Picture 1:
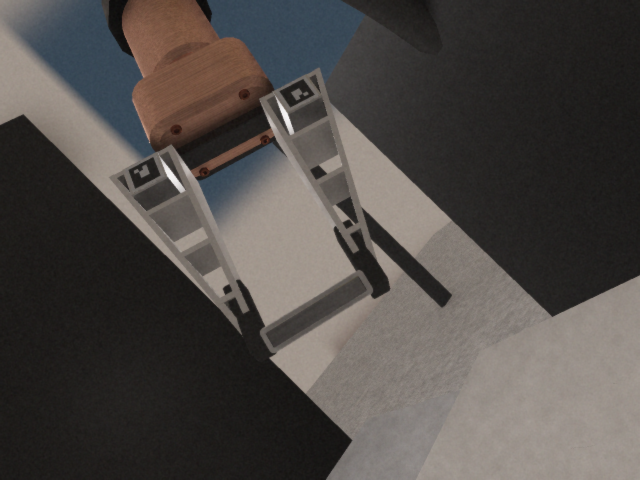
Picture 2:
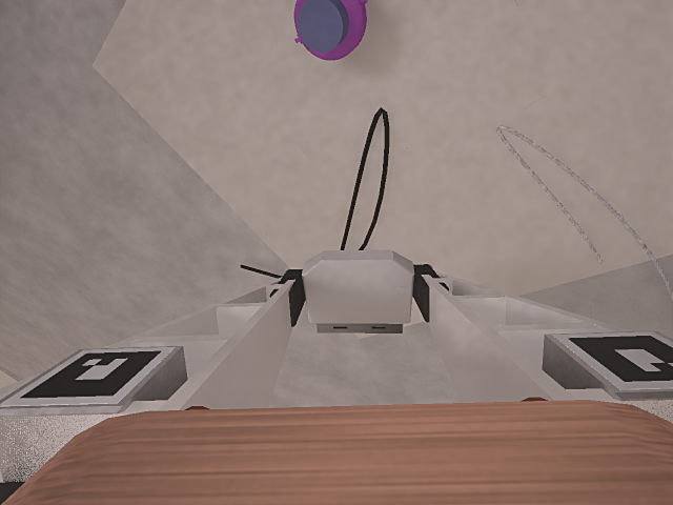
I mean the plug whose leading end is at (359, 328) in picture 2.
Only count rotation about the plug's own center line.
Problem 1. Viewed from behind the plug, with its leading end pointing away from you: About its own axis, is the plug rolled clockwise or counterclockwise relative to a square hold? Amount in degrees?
clockwise, 3 degrees

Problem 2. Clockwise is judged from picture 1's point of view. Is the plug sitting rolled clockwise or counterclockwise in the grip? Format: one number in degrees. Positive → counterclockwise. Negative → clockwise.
3

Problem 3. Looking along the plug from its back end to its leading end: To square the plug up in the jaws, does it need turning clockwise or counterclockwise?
counterclockwise
